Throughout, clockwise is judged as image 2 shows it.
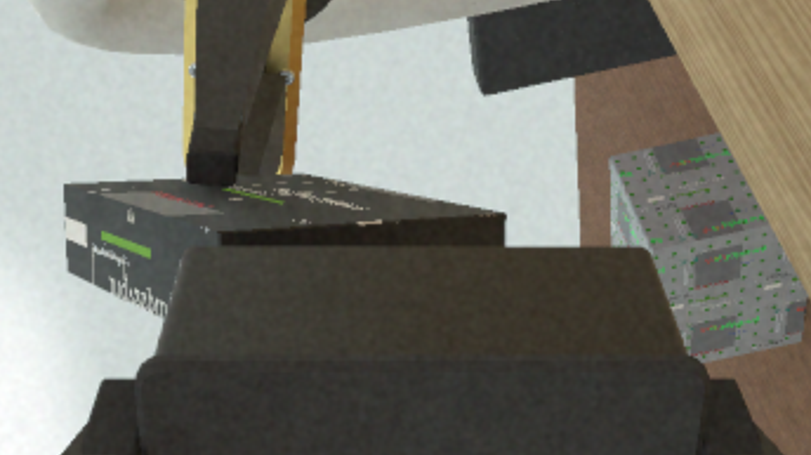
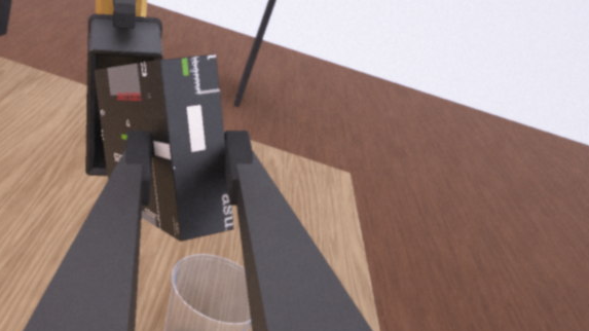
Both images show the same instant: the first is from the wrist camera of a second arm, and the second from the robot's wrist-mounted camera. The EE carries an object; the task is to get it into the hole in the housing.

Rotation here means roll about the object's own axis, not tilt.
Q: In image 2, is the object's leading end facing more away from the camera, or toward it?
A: away
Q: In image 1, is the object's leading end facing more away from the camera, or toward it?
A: toward
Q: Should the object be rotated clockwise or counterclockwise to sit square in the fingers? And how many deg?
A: clockwise, 7 degrees
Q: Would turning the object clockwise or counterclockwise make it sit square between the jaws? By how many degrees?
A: clockwise, 7 degrees
